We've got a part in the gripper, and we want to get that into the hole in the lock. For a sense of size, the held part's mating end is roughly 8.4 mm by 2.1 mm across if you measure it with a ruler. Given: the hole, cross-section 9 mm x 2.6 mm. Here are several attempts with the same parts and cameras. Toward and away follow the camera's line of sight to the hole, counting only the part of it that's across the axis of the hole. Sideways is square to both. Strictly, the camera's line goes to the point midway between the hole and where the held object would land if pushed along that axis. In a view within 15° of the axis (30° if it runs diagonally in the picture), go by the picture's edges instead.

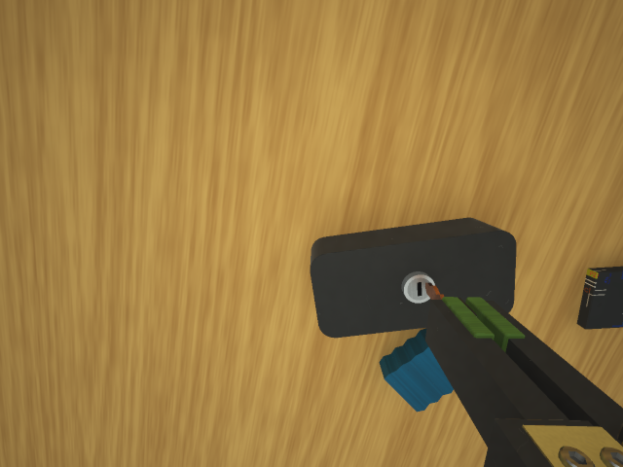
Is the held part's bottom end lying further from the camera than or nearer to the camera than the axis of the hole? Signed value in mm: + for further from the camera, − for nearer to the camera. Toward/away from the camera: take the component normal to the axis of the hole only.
-1

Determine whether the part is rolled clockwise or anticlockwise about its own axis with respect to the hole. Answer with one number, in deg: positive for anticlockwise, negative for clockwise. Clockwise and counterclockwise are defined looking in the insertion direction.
-8

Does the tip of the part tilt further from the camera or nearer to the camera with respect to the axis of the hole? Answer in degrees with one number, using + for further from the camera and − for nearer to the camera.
0
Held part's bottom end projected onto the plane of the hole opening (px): (426, 283)
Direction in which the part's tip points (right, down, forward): [0.02, -0.27, 0.96]

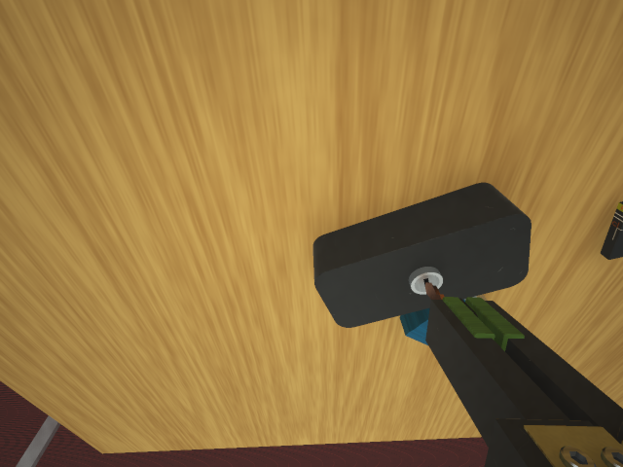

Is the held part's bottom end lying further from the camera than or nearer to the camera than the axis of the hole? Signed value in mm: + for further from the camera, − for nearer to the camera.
0

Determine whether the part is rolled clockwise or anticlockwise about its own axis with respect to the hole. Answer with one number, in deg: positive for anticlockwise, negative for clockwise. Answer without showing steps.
-23

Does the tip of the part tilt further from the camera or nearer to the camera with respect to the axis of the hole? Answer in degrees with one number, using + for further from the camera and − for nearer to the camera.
20
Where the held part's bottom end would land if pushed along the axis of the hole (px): (426, 283)
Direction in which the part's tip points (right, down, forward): [0.02, -0.27, 0.96]

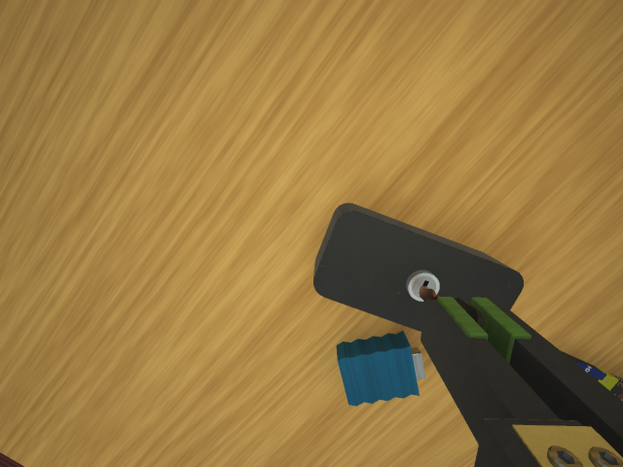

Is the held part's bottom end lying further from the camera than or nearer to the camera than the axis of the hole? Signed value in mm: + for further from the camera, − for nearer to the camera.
-2

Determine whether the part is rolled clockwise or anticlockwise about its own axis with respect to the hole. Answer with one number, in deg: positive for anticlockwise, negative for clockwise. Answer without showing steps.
1
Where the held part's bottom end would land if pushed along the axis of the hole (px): (419, 285)
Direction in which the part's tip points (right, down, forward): [-0.05, -0.20, 0.98]

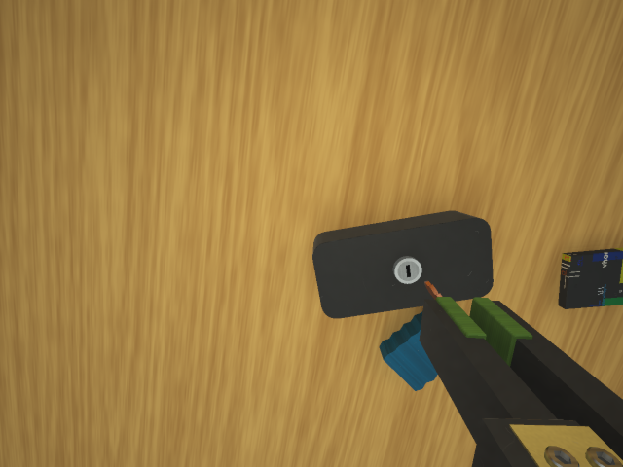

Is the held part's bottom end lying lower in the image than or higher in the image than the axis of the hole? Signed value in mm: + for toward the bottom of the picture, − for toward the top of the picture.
-3

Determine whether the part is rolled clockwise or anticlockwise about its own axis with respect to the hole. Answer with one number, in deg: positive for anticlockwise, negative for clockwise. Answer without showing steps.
14

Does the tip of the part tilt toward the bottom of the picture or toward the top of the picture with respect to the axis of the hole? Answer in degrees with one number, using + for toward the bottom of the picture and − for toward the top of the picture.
-4
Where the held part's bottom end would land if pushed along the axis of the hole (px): (411, 267)
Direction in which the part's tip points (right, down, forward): [0.00, -0.29, 0.96]

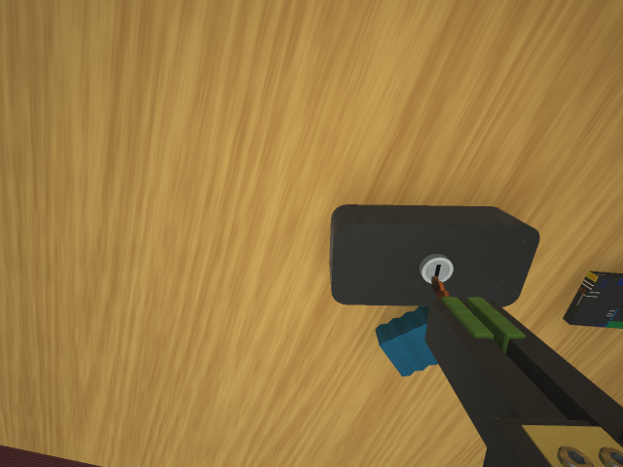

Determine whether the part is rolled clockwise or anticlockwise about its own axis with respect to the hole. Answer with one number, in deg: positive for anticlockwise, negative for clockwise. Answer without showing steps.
0

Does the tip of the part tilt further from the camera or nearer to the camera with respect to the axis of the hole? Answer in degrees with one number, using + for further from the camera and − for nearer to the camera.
4
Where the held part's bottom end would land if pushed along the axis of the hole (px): (428, 271)
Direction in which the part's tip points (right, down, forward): [0.09, -0.37, 0.93]

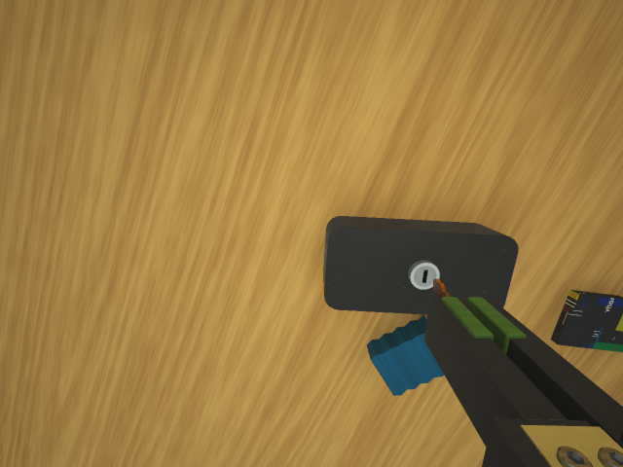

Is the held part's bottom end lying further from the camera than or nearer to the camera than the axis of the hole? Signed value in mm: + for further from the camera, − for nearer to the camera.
-3

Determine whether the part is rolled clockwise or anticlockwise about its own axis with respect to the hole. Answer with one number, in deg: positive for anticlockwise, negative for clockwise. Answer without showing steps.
1
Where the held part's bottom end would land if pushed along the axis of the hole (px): (425, 269)
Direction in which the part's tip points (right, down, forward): [0.12, -0.33, 0.94]

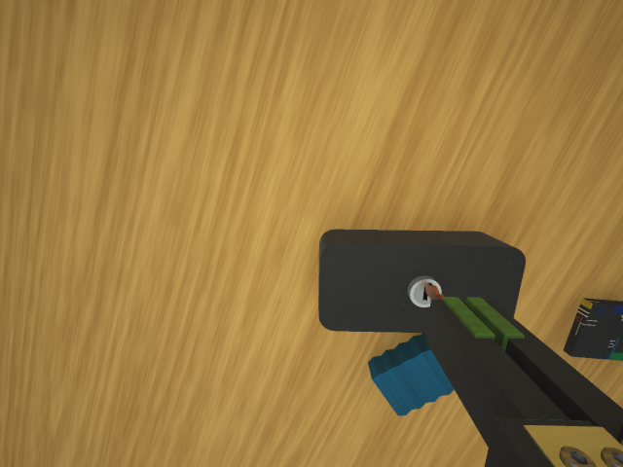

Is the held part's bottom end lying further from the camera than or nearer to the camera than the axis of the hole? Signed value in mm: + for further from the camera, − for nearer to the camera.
-5

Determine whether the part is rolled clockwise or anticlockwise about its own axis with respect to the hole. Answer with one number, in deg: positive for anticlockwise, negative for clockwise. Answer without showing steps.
0

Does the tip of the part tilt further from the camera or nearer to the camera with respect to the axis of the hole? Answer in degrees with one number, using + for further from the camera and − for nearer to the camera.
0
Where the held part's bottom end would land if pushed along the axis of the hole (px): (426, 283)
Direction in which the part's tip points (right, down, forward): [0.02, -0.27, 0.96]

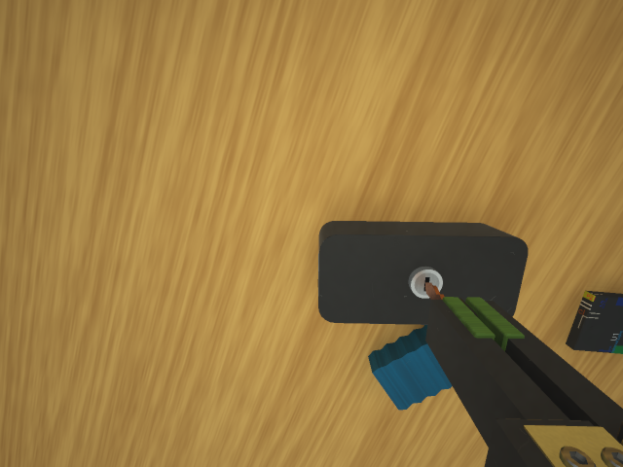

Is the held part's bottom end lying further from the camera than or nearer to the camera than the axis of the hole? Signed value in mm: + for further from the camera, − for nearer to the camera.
0

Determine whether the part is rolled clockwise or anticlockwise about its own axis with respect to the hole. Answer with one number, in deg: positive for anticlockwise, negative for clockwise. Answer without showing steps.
0

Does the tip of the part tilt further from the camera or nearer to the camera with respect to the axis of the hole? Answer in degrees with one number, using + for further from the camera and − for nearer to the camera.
0
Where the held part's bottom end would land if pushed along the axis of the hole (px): (426, 284)
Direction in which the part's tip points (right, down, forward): [0.02, -0.27, 0.96]
